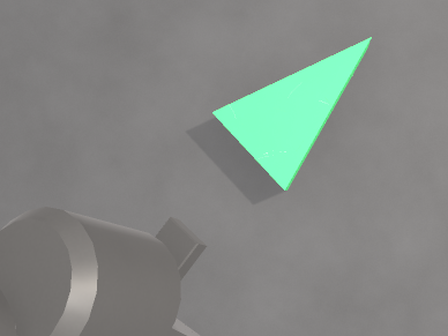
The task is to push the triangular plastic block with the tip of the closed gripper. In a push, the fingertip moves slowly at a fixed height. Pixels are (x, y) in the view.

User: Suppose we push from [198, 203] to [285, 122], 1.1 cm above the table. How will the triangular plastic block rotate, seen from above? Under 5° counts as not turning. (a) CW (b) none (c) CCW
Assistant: b
